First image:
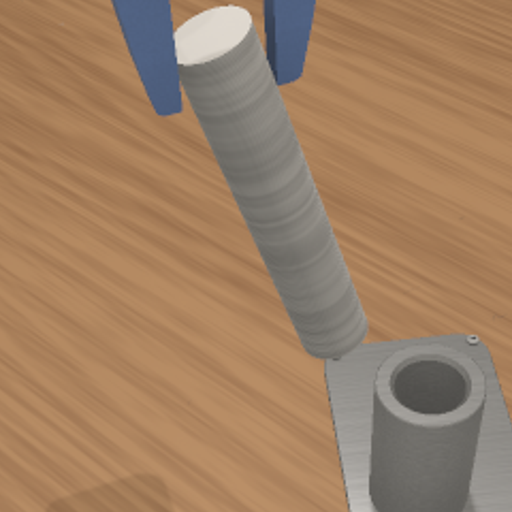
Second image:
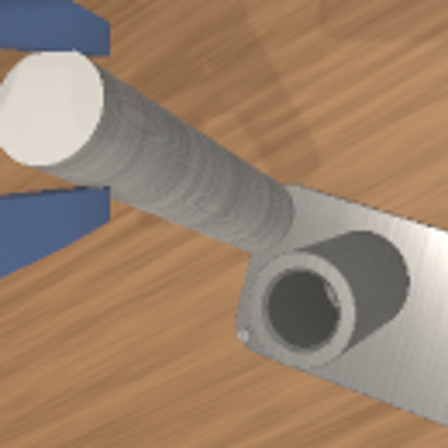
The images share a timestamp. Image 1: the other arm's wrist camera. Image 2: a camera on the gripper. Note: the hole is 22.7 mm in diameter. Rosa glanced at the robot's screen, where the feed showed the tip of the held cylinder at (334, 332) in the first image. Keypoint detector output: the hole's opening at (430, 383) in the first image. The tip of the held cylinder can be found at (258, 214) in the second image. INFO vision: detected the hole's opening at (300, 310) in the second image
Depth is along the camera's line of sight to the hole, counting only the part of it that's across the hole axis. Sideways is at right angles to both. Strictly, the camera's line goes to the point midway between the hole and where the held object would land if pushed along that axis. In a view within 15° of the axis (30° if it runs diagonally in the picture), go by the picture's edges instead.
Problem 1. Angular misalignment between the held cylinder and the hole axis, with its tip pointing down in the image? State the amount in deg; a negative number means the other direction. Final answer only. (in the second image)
13
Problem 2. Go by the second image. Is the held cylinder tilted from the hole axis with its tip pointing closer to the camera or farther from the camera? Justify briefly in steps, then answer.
Tip at (258, 214)
50 mm back along its center line: (178, 173)
If it were straight, that would be at (156, 237)
The difference has a component of 36.3 px closer to the camera
At about 4.19 px/mm, that's 36.3 / 4.19 = 8.7 mm
Its tail end leans asin(8.7 / 50) = 10° that way, so its tip points farther from the camera
So: Farther
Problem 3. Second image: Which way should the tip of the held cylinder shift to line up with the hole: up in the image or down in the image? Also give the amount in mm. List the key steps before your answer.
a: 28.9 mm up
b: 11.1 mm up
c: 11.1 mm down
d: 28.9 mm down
Tip at (258, 214), hole at (300, 310)
Gap along the axis ≈ 33.8 mm
Pushed straight in, it lands at (307, 203)
Its miss has a component of 98.0 px up in the image
Scale that way ≈ 3.39 px/mm
Offset = 98.0 / 3.39 = 28.9 mm
So: d
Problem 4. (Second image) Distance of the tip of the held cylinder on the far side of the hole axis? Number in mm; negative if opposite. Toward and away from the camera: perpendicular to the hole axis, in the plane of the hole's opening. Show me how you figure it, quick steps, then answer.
The second image: tip at (258, 214), hole at (300, 310)
The first image: tip at (334, 332), hole at (430, 383)
Let g be the gap along the axis, d the offset away from the second image's camera, and s the offset downward in the second image
s ≈ -28.9 mm
In the second image it looks -0.8 mm out along the axis: 0.43 g + 0.9 d + 0.11 s = -0.8
In the first image it looks 11.8 mm out along the axis: 0.66 g - 0.47 d + 0.59 s = 11.8
Solving: g = 34.0 mm, d = -13.6 mm
So: -13.6
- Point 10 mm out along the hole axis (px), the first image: (432, 362)
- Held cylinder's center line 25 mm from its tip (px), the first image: (309, 272)
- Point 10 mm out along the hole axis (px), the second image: (286, 317)
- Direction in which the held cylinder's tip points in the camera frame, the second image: [0.24, 0.27, 0.93]
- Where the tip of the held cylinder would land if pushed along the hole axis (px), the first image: (334, 408)
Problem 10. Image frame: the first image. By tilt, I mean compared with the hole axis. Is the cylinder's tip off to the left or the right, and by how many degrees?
The right, 16°
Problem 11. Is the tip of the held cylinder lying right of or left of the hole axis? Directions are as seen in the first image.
Left
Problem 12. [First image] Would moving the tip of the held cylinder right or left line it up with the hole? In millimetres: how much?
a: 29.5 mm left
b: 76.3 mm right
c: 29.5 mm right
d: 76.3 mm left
c
